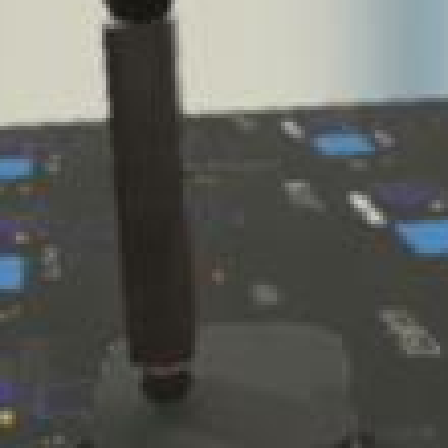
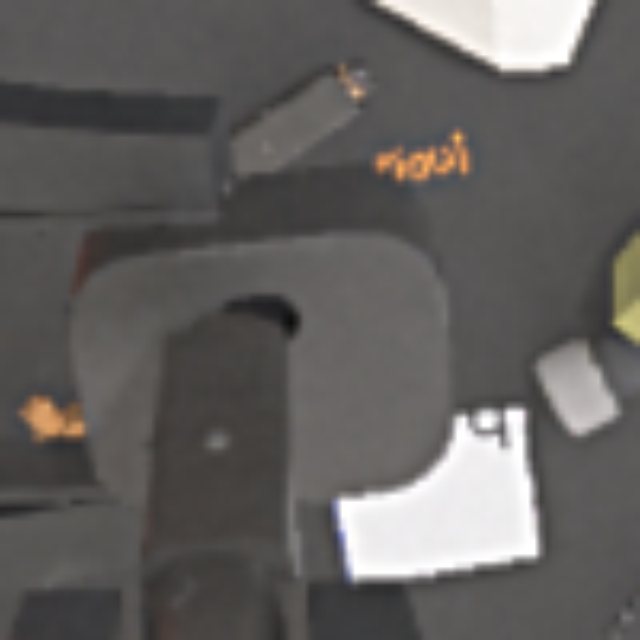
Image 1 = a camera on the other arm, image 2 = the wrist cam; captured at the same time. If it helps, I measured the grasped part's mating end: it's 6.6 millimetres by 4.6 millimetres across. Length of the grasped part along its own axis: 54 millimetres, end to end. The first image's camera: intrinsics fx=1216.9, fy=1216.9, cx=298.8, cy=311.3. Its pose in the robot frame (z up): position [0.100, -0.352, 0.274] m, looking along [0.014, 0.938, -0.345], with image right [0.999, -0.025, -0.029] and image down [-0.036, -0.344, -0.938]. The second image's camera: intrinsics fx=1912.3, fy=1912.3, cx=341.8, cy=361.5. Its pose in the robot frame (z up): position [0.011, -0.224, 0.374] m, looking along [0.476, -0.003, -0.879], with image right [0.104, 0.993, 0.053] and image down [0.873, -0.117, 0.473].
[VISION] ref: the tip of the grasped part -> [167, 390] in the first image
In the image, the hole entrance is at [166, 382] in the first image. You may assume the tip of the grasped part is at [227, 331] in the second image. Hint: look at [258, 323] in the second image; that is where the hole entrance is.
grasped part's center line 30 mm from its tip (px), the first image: [146, 106]
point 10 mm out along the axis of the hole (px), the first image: [160, 294]
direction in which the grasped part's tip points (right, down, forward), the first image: [0.03, 0.93, 0.36]
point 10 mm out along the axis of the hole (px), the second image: [258, 377]
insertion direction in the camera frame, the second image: [-0.04, -0.48, 0.88]
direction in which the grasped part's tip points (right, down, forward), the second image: [-0.04, -0.48, 0.88]
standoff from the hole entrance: 0 mm
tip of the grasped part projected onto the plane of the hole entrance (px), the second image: [227, 330]
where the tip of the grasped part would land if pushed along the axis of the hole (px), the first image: [167, 393]

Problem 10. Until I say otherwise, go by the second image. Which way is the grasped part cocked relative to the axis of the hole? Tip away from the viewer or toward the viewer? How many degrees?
0°

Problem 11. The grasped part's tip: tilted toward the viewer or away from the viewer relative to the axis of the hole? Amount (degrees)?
0°
